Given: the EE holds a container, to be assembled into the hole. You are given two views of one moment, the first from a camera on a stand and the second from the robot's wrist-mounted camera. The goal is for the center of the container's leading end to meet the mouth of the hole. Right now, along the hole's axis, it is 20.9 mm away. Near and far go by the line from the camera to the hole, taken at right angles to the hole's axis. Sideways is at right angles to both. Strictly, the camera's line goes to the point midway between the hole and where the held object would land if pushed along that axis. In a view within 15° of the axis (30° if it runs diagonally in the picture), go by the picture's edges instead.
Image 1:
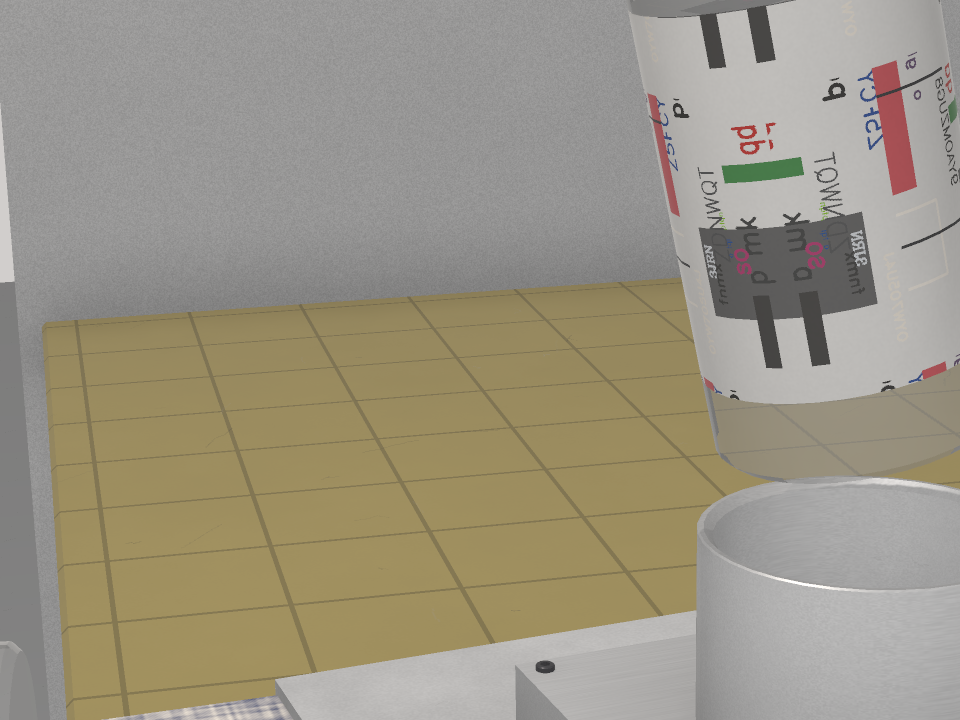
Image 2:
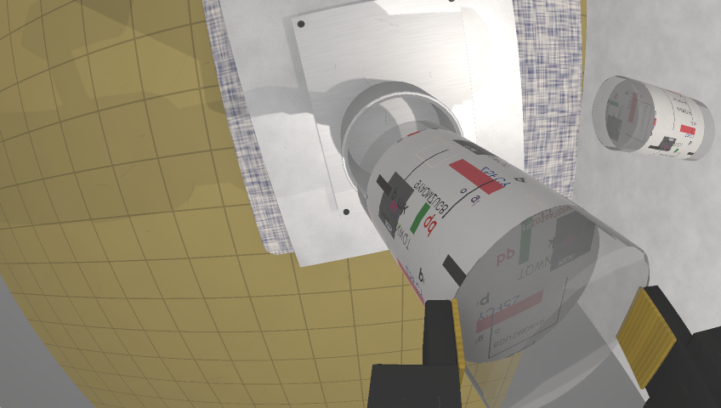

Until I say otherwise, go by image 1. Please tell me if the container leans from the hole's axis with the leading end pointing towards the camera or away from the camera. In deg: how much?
Away, 4°
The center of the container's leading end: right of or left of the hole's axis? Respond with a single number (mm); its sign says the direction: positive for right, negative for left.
-2.2
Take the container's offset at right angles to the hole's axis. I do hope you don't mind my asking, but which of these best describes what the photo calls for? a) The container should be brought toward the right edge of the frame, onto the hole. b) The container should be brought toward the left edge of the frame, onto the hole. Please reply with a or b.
a
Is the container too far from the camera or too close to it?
Too far from the camera, by 5.0 mm.
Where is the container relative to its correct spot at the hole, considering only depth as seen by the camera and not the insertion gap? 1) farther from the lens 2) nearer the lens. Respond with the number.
1
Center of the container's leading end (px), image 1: (858, 429)
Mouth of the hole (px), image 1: (865, 528)
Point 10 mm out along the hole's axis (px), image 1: (867, 484)
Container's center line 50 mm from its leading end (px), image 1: (818, 209)
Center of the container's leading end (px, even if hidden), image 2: (412, 176)
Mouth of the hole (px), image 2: (405, 154)
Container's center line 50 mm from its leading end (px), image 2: (459, 221)
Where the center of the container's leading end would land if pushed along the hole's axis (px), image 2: (405, 163)
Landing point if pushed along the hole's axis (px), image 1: (855, 520)
